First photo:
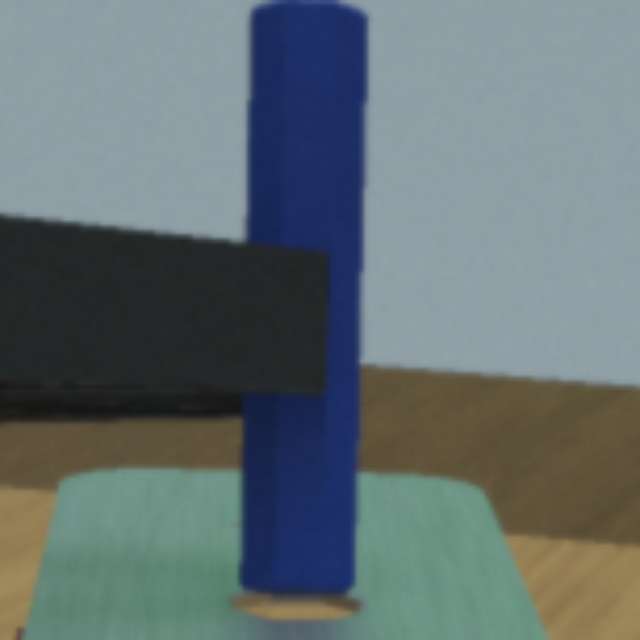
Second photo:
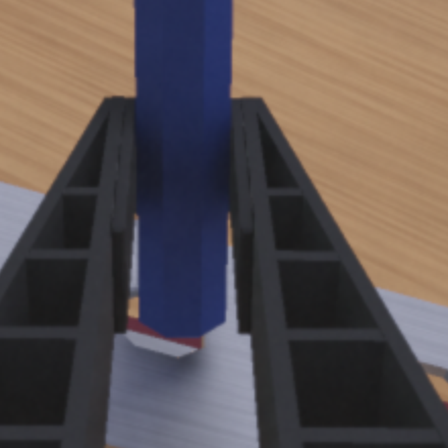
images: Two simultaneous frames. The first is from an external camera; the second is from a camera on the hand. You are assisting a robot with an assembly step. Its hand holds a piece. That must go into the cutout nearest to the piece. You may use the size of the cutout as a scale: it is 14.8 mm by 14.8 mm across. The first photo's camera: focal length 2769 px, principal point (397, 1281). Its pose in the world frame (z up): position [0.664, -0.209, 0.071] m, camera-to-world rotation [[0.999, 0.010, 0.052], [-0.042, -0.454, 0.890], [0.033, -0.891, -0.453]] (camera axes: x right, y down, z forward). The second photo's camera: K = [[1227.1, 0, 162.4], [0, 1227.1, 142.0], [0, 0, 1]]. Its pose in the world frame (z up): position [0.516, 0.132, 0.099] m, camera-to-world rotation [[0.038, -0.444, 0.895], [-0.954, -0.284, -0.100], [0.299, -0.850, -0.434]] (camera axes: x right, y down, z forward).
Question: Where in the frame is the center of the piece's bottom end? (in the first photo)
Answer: (296, 591)
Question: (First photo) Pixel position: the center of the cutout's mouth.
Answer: (297, 602)
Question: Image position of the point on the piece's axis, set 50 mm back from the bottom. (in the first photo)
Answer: (306, 122)
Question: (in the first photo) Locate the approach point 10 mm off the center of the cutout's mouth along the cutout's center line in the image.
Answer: (299, 512)
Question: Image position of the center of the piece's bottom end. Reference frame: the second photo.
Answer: (182, 316)
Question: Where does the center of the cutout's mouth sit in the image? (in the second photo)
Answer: (158, 319)
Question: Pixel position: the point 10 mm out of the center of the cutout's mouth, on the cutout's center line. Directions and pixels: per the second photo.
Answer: (178, 265)
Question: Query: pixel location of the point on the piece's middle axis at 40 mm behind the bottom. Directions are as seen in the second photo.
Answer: (183, 66)
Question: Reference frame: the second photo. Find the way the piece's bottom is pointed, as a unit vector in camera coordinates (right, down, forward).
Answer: [0.00, 0.90, 0.44]
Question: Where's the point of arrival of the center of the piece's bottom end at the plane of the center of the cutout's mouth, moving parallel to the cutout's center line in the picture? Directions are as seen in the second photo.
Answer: (178, 326)
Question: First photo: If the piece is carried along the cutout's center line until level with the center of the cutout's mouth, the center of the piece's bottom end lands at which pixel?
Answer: (296, 608)
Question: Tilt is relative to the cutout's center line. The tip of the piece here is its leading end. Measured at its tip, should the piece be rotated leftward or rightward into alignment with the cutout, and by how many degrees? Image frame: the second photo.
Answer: Leftward, 17°
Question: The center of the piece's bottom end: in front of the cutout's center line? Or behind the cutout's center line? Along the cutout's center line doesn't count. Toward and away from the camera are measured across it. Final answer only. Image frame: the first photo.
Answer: In front
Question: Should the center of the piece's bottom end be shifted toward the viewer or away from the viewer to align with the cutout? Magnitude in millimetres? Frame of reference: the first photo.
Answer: Away, 3.1 mm
